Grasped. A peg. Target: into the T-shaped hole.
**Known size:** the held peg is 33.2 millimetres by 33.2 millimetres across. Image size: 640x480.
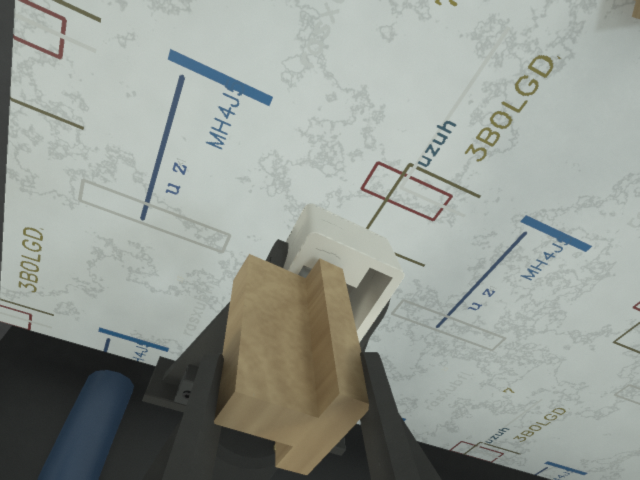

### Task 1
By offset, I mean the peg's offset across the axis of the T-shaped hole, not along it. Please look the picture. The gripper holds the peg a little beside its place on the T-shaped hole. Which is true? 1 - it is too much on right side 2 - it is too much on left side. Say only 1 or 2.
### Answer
2

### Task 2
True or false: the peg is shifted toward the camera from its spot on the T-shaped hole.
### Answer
True

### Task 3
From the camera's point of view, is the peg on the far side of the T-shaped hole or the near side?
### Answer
The near side

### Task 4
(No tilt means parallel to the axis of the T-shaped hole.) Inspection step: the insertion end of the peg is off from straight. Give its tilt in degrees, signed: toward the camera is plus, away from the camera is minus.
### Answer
6°

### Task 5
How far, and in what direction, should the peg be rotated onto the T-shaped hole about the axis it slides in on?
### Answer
3 degrees counterclockwise

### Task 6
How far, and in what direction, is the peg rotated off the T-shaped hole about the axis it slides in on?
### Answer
3 degrees clockwise
